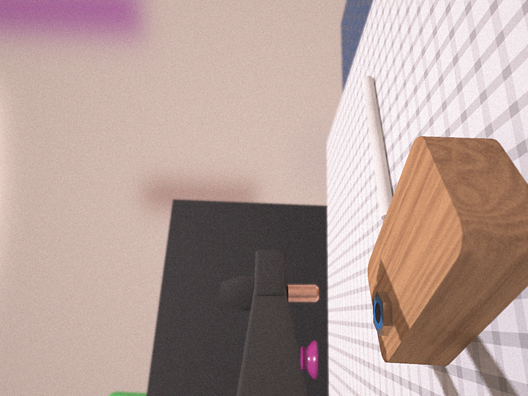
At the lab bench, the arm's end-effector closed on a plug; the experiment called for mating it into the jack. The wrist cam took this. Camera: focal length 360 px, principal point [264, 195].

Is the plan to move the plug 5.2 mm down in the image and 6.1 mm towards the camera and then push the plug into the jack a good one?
No. Tilt the plug's back end 3° up in the image, pivoting on its leading end. Then make that move, and slide it straight in.
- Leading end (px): [318, 293]
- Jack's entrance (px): [377, 312]
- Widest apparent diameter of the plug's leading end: 12 px
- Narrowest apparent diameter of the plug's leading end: 2 px
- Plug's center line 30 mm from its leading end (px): [229, 293]
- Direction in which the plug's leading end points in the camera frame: [1.00, 0.00, 0.00]
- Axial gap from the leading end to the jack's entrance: 18.1 mm
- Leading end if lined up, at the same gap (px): [320, 310]
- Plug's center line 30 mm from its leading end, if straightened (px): [229, 289]
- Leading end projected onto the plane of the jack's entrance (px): [372, 295]
